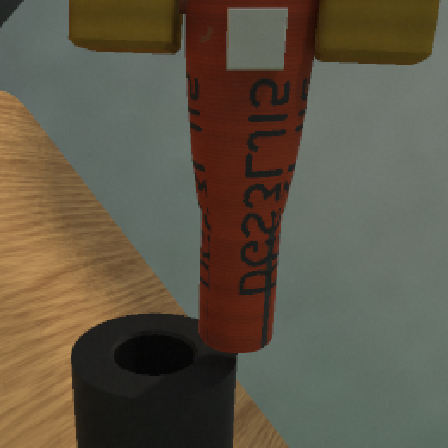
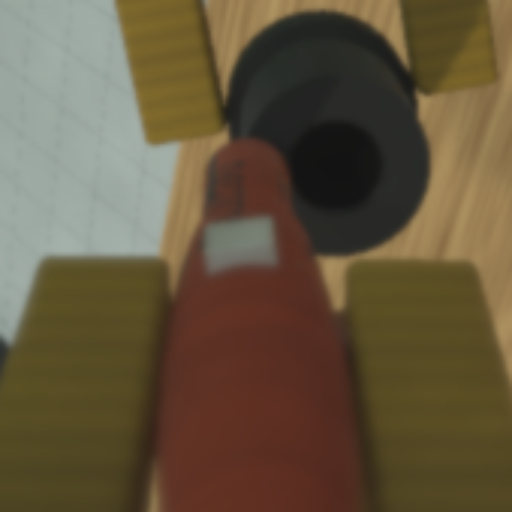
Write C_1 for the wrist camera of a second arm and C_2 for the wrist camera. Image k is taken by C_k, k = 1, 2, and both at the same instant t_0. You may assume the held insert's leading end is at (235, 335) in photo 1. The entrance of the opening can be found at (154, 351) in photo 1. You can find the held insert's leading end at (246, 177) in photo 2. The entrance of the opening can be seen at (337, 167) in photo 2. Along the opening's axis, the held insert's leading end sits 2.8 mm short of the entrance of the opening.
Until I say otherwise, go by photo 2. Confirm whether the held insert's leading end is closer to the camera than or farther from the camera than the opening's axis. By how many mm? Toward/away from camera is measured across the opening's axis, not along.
1 mm closer

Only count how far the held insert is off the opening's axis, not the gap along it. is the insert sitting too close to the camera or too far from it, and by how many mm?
too close to the camera, 1 mm

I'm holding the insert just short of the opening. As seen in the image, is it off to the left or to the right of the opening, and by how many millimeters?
To the left, 8 mm

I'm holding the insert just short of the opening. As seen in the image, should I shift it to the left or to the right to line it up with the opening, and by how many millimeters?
To the right, 8 mm
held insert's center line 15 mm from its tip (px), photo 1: (242, 191)
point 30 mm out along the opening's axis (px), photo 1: (151, 50)
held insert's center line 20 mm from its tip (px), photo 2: (249, 272)
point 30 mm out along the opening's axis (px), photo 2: (378, 319)
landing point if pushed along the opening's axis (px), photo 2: (245, 166)
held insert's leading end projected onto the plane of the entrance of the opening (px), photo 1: (233, 359)
